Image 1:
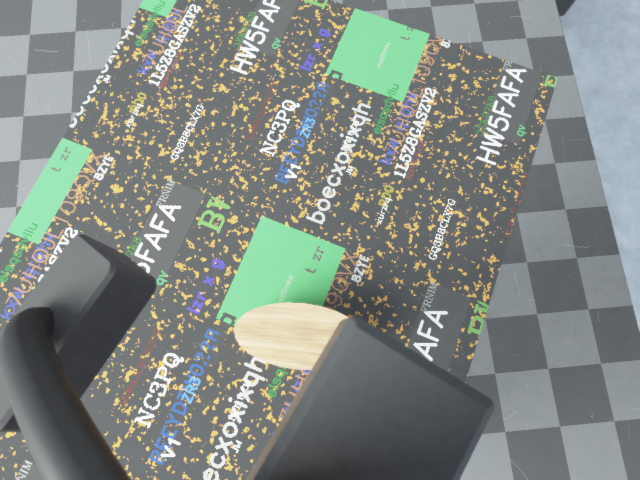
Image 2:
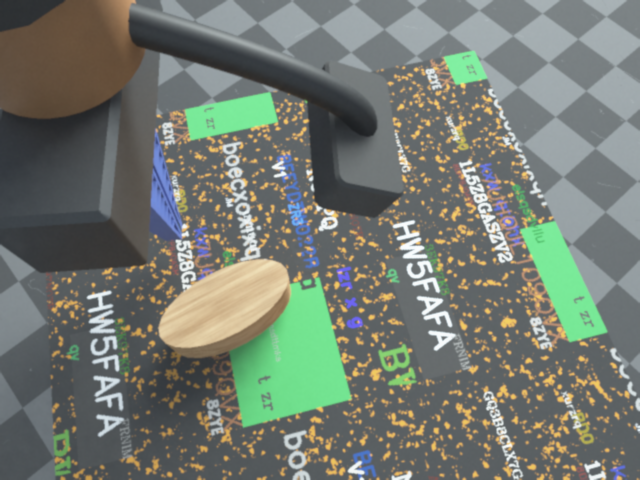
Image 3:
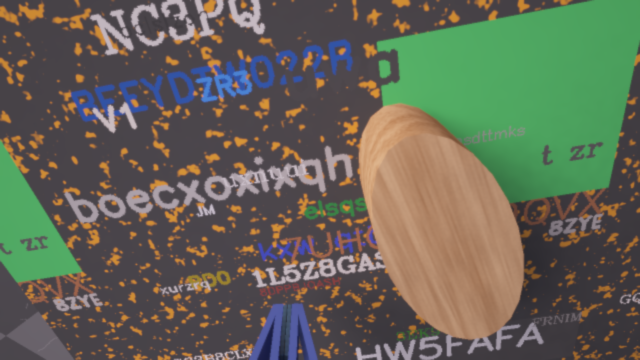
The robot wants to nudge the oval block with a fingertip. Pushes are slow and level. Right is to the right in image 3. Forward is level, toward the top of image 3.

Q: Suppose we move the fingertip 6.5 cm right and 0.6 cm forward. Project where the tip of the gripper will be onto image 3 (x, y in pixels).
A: (464, 300)

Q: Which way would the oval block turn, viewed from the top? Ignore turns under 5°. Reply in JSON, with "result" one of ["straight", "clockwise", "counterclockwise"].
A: {"result": "counterclockwise"}
